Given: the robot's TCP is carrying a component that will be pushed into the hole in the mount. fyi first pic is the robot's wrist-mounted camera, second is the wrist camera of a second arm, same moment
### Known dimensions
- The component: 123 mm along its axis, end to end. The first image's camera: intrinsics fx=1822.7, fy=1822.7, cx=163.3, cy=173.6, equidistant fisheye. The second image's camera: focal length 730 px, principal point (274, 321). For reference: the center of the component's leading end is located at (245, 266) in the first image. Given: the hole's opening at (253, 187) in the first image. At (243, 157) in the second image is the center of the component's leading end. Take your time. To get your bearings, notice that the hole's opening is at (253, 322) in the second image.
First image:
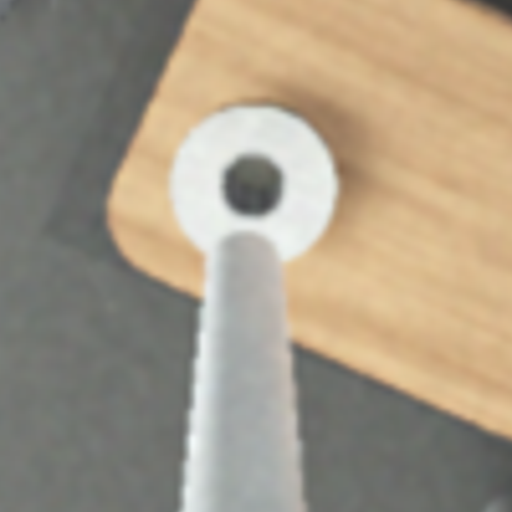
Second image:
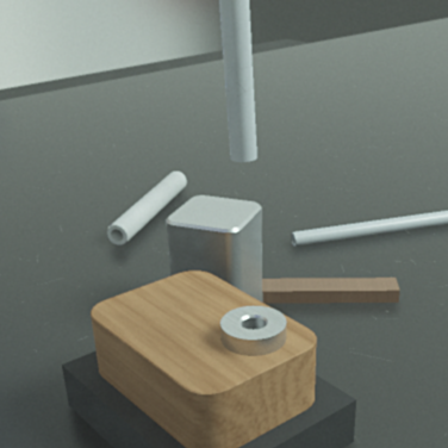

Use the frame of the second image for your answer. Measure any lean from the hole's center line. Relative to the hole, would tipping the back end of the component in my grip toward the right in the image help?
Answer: Yes

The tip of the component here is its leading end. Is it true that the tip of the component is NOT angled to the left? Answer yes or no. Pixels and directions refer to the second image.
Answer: yes

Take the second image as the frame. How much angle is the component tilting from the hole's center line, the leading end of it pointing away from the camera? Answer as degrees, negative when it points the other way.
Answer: -0.1

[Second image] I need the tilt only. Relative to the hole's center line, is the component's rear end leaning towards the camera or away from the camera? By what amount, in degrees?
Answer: 0.1° away
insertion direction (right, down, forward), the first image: [0.08, -0.18, 0.98]
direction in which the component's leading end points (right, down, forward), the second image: [0.04, 0.86, 0.51]
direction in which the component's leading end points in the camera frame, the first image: [0.04, -0.17, 0.99]
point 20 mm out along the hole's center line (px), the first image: (248, 214)
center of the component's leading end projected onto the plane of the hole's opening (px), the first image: (260, 169)
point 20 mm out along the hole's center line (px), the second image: (252, 274)
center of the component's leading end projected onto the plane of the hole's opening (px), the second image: (247, 324)
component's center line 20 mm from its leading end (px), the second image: (239, 95)
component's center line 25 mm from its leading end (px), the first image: (245, 319)

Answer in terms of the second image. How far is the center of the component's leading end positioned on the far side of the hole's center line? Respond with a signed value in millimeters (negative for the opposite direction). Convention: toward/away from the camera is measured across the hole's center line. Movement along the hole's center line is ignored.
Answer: -2.0
